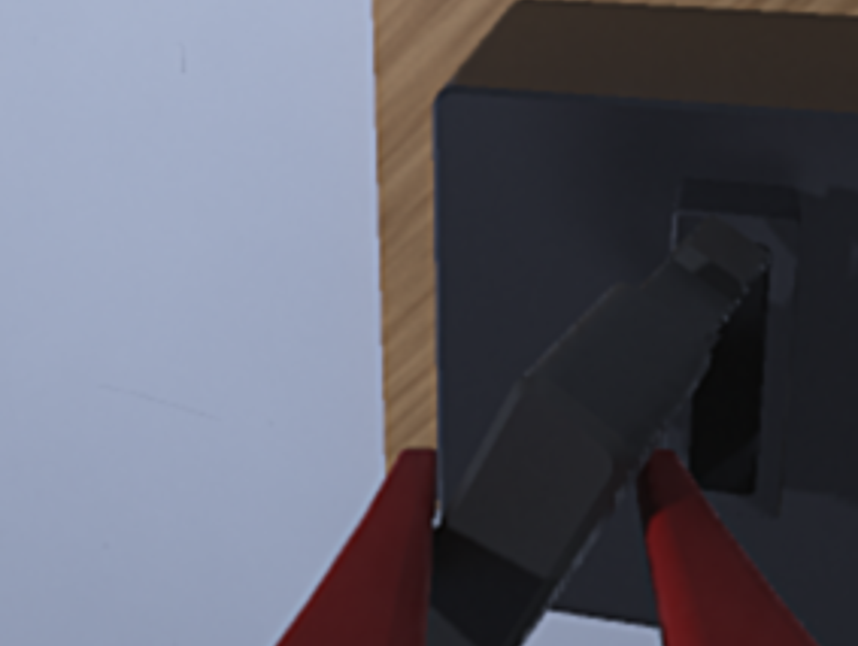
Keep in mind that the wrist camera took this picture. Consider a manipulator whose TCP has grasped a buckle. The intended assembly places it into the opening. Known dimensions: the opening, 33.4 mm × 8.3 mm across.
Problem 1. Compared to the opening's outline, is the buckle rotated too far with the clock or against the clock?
with
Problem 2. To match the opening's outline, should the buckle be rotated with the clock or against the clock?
against
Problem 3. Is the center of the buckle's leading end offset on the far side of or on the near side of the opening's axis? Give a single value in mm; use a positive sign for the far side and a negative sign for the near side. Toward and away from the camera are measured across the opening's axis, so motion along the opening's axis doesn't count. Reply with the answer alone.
-9.4
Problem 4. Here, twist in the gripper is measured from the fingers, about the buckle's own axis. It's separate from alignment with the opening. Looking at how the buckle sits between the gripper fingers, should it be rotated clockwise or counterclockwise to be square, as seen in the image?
Counterclockwise
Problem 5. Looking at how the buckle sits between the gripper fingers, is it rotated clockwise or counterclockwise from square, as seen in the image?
Clockwise
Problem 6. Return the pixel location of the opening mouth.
[728, 370]
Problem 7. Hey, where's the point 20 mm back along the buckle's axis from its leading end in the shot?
[600, 427]
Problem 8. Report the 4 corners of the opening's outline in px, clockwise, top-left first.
[698, 237], [772, 244], [755, 497], [686, 488]
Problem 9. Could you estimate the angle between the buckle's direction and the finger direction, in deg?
30
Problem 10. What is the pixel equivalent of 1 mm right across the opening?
8.7
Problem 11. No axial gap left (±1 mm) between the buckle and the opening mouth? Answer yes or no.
No
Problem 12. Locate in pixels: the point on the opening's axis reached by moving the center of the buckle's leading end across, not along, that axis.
[725, 415]
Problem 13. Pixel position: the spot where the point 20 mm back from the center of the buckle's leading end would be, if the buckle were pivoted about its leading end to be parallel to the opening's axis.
[664, 440]
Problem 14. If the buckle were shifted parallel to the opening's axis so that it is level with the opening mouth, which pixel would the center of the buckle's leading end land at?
[684, 292]
